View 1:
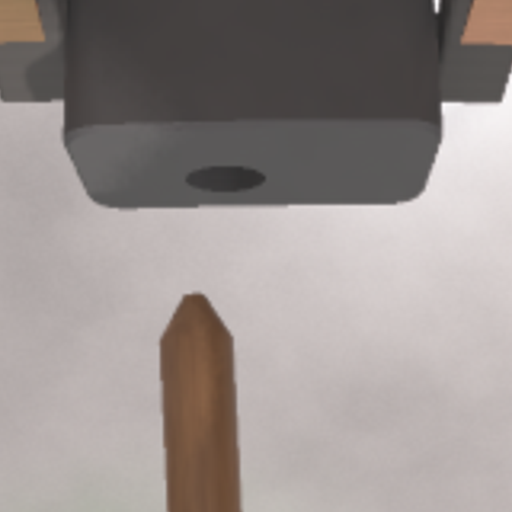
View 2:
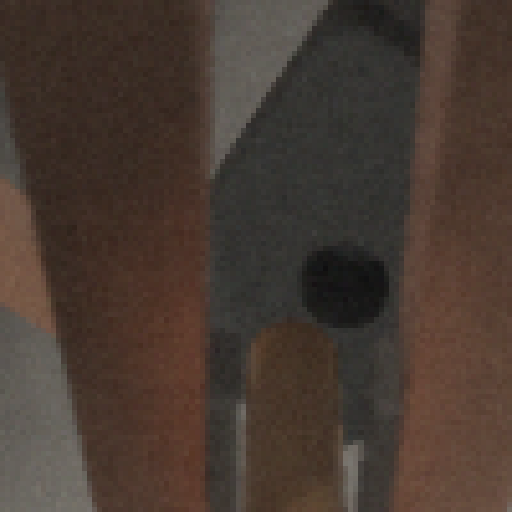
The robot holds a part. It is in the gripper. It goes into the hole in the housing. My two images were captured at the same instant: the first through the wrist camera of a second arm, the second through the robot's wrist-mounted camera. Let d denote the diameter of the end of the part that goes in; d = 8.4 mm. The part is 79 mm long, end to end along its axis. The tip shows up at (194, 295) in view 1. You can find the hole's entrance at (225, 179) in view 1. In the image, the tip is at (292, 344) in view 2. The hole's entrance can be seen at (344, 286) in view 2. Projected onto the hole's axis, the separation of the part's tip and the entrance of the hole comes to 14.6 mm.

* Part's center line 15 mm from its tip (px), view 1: (200, 428)
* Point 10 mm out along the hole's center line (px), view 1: (226, 261)
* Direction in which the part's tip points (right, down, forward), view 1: [-0.05, -1.00, 0.02]
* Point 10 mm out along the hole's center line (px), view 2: (336, 314)
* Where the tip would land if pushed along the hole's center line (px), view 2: (306, 301)
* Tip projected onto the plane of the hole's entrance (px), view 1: (193, 173)
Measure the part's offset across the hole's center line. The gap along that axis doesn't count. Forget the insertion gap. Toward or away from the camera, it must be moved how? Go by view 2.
Toward the camera
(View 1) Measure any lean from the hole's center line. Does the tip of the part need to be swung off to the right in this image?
Yes.
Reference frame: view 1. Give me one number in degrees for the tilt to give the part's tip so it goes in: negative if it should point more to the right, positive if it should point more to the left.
-2.5°
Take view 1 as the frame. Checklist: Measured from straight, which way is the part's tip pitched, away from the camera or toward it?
The tip is pitched 5.2° toward the camera.
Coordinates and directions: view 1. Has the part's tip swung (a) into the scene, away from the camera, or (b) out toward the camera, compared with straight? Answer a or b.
b
